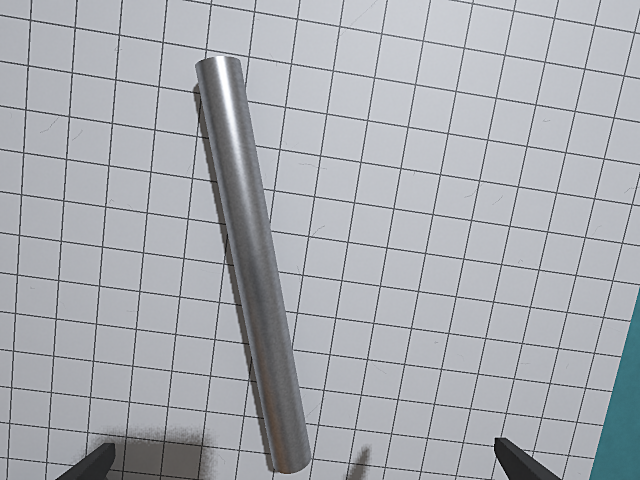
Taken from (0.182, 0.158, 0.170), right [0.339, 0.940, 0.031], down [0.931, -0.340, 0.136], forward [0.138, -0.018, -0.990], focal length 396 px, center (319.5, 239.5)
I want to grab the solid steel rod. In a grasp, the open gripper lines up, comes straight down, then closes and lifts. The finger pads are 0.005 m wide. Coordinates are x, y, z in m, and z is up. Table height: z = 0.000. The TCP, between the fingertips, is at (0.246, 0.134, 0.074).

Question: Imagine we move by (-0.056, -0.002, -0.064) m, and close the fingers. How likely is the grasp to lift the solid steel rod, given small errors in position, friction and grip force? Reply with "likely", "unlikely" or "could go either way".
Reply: could go either way

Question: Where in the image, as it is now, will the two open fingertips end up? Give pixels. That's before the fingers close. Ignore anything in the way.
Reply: (130, 227) and (379, 227)

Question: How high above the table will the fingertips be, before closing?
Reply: 0.010 m

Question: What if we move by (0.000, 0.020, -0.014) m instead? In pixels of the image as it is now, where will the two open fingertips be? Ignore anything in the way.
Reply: (202, 395) and (535, 391)

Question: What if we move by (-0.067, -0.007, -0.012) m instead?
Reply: (7, 215) and (381, 216)

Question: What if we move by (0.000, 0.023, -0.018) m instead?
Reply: (214, 385) and (538, 382)

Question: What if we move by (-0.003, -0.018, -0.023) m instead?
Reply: (94, 412) and (407, 408)

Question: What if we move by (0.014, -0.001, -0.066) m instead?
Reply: (200, 378) and (430, 376)
